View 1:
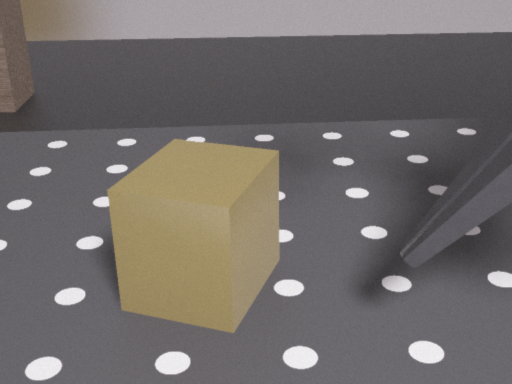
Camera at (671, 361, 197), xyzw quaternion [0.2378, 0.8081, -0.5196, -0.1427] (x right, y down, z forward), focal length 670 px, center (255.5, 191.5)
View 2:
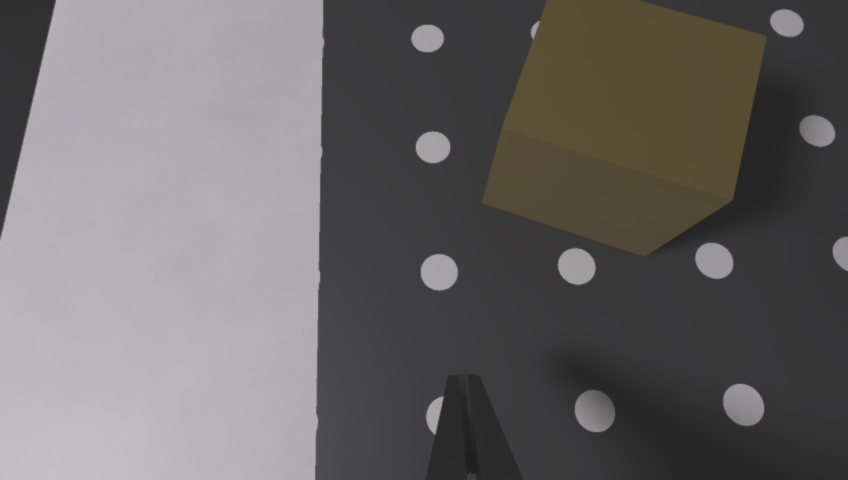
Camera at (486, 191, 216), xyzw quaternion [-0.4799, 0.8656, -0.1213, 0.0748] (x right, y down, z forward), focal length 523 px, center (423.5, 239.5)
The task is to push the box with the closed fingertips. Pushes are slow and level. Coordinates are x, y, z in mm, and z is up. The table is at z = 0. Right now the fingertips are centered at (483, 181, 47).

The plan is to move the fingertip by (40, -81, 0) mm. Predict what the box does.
It slides along with almost no turn.

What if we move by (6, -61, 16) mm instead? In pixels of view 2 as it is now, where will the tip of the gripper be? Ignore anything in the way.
(623, 252)

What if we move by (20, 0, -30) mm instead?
(430, 338)
